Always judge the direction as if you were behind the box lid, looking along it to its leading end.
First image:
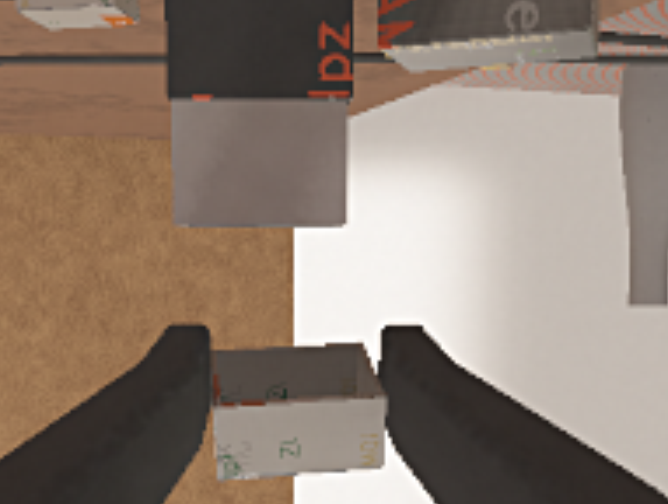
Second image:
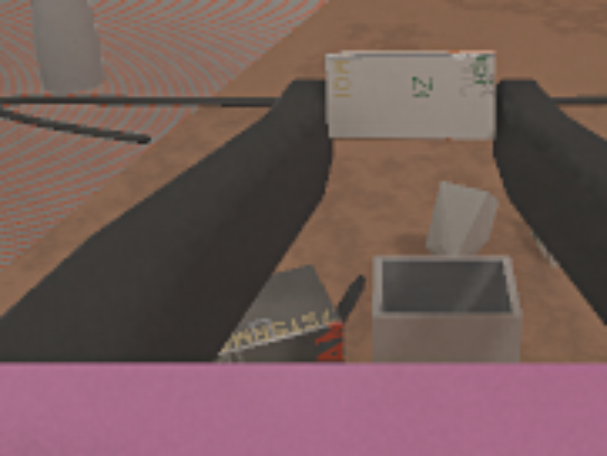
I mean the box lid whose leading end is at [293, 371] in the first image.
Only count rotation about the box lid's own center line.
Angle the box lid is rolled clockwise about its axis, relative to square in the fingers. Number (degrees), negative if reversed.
6.2
